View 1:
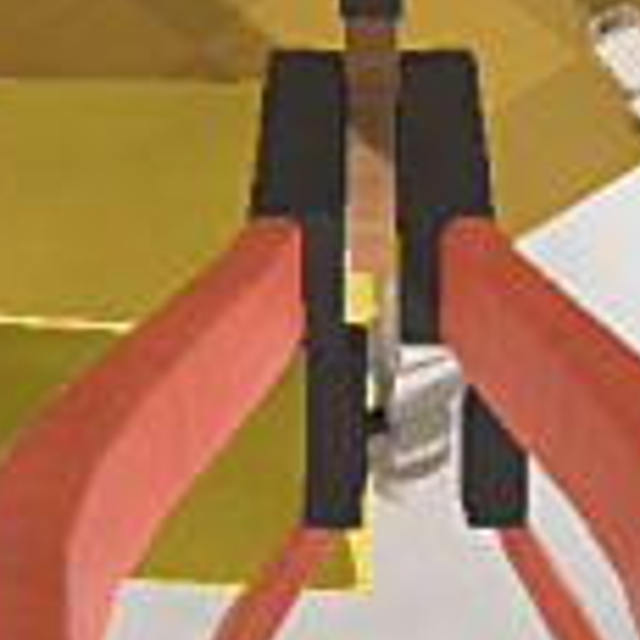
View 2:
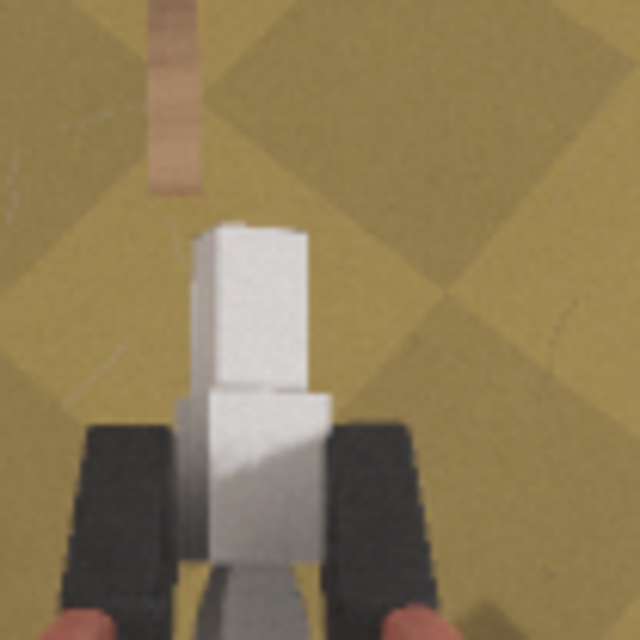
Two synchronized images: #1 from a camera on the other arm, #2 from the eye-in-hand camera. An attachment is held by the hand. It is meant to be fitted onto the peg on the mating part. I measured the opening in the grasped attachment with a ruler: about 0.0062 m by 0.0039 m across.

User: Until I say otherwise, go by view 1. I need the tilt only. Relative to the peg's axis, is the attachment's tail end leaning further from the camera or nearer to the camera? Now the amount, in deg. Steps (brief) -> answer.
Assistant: Leading end at (429, 281)
50 mm back along its center line: (412, 415)
If it were straight, that would be at (419, 427)
The difference has a component of 11.7 px further from the camera
At about 5.2 px/mm, that's 11.7 / 5.2 = 2.2 mm
Its tail end leans asin(2.2 / 50) = 3° that way, so its leading end points nearer to the camera
Answer: Further, 3 degrees
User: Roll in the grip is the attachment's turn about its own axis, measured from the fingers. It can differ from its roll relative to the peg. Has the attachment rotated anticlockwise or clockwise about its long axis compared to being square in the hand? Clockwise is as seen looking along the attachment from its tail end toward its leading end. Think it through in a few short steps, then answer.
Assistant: Across its leading end, its midline runs from (394, 293) to (463, 269)
Square in the fingers, that would run from (391, 281) to (466, 281)
So it's rolled about 22° clockwise
Answer: Clockwise
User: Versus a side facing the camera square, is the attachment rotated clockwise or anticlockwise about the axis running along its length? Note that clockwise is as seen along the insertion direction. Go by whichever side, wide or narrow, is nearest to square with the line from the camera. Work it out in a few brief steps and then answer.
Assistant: Across its leading end, its midline runs from (394, 293) to (463, 269)
Square to the camera, that would run from (391, 276) to (466, 285)
So it's rolled about 29° clockwise
Answer: Clockwise
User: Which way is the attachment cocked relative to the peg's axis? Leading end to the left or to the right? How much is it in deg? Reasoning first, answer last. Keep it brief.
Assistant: Leading end at (429, 281)
50 mm back along its center line: (412, 415)
If it were straight, that would be at (419, 427)
The difference has a component of 7.6 px to the left
At about 6.0 px/mm, that's 7.6 / 6.0 = 1.3 mm
Its tail end leans asin(1.3 / 50) = 1° that way, so its leading end points to the right
Answer: Right, 1 degree
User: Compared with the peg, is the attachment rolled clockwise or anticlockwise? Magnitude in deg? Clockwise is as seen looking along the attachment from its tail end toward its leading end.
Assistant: Clockwise, 22 degrees
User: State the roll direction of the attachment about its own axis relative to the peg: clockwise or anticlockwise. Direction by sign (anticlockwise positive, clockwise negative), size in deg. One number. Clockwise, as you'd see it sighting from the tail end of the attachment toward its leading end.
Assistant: -22
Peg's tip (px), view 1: (371, 262)
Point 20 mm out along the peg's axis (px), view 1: (371, 330)
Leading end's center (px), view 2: (249, 235)
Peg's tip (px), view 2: (175, 193)
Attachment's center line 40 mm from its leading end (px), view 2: (251, 606)
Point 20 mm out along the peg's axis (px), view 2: (178, 372)
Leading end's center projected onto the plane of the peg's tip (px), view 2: (247, 190)
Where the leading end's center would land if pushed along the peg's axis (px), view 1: (430, 262)
